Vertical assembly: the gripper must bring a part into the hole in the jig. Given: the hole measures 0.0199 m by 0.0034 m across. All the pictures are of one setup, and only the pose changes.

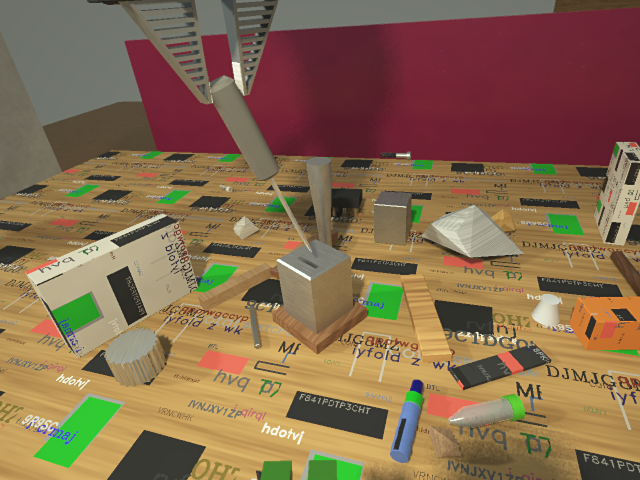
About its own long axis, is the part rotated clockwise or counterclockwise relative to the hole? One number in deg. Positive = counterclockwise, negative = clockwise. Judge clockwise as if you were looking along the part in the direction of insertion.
-21

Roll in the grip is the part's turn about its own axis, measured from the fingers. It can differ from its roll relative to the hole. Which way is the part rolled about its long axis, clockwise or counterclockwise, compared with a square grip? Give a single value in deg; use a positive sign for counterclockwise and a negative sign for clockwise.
-22

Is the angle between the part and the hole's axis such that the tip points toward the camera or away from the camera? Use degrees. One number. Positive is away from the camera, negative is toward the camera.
5

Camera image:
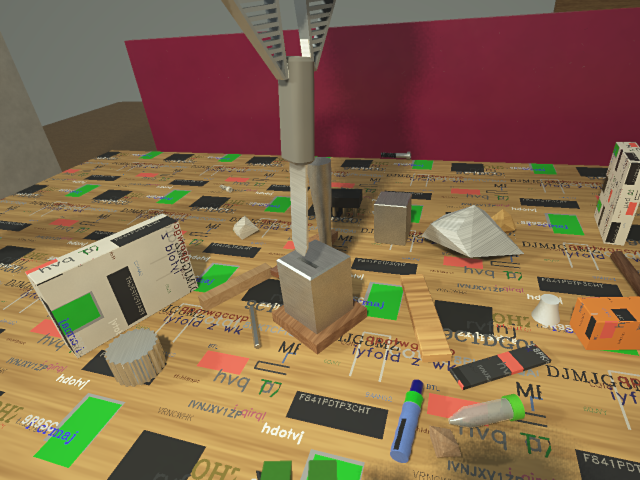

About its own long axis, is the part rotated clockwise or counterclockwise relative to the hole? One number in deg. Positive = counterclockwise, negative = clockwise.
-7

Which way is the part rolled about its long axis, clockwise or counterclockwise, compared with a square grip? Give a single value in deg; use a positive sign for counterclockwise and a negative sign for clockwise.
-7

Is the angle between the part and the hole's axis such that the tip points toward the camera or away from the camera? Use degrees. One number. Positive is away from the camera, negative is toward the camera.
-4

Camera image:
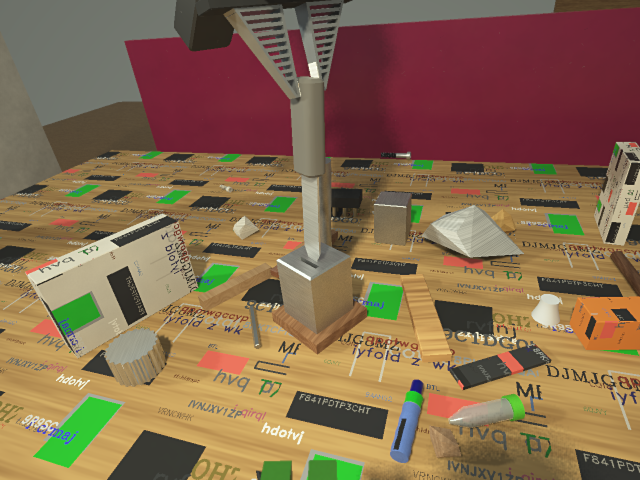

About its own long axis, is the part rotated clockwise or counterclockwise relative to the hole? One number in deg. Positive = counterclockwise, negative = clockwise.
-6

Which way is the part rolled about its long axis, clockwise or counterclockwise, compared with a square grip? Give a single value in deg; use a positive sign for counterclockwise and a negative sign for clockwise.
-6

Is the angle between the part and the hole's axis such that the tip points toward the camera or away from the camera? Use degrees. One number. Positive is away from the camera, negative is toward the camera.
-3

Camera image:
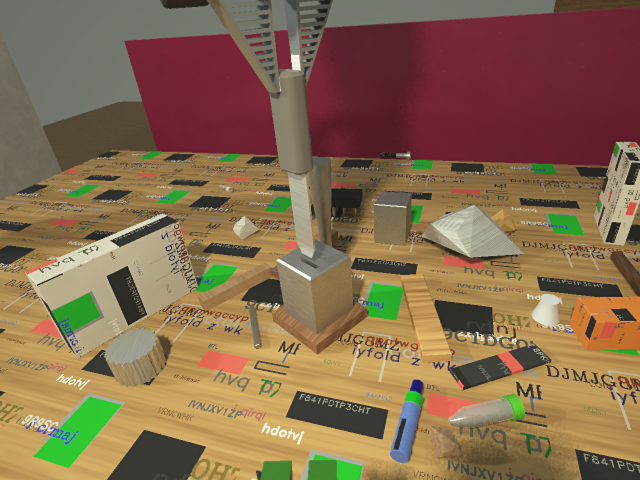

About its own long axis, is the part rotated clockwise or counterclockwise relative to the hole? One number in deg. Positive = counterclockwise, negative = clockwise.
0

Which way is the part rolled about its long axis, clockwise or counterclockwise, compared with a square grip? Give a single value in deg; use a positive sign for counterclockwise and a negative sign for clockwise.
0

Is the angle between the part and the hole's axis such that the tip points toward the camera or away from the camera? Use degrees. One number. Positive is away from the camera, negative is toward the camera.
0

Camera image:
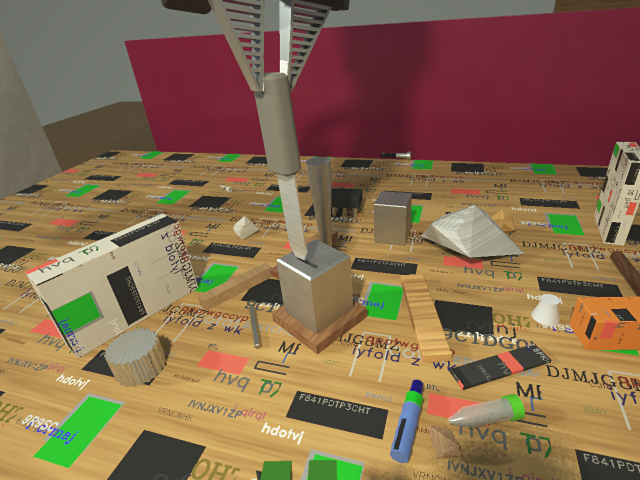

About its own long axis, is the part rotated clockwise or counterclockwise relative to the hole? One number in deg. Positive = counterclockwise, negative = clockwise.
0

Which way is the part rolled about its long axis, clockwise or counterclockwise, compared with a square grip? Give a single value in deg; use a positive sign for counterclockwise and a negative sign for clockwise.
-1

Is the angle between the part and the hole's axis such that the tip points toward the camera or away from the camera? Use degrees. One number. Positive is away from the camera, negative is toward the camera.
-3

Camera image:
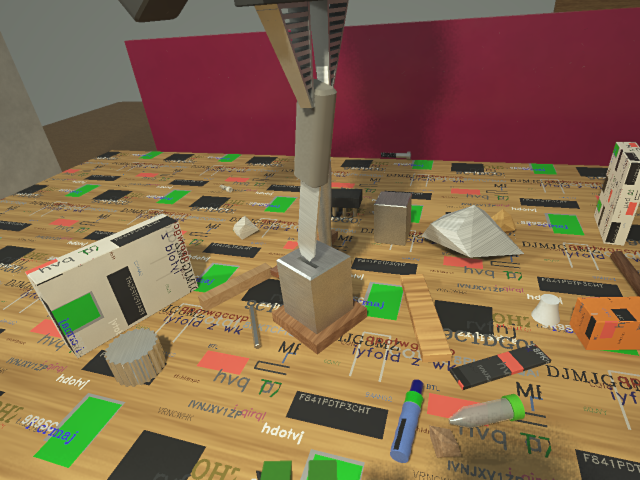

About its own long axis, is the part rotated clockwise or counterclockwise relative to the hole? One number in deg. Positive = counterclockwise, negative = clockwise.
-3

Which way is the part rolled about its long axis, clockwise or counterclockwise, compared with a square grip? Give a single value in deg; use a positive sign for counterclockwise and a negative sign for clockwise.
-25

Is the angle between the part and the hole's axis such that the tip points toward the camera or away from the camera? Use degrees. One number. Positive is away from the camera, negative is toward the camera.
9

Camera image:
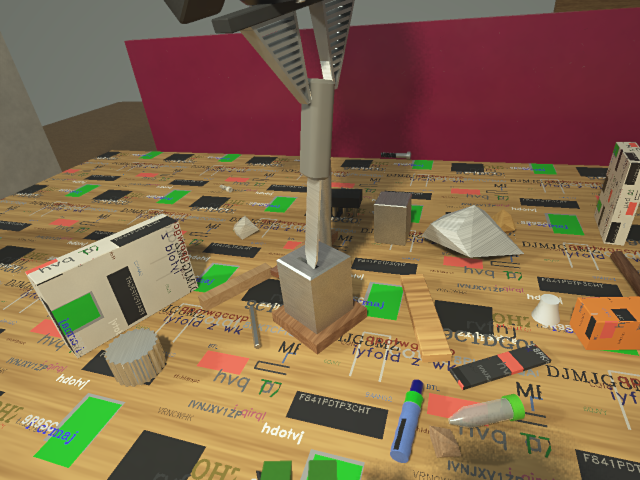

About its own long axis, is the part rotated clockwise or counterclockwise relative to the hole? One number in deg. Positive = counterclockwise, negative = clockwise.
-16

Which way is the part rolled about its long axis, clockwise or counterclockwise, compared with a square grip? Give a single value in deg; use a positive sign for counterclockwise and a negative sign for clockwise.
-20

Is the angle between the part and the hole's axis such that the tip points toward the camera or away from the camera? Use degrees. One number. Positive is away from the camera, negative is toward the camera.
-7

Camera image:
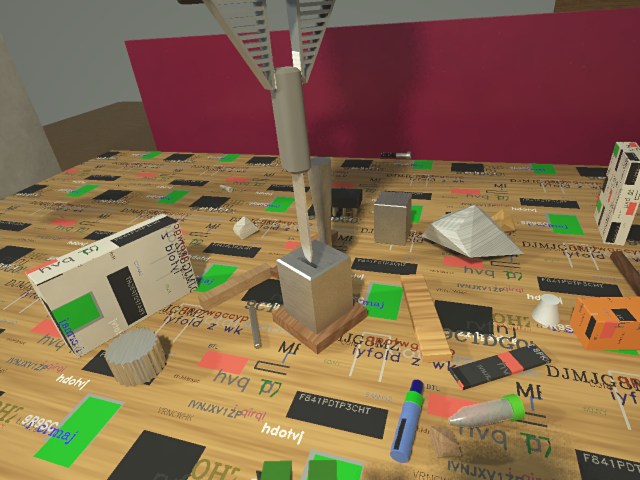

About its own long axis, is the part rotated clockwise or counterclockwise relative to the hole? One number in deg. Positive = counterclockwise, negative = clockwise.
-19

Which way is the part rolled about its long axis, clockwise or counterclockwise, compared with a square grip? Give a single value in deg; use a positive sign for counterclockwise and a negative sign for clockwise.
-11

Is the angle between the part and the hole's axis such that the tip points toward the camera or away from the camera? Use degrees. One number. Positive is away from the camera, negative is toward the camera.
-4
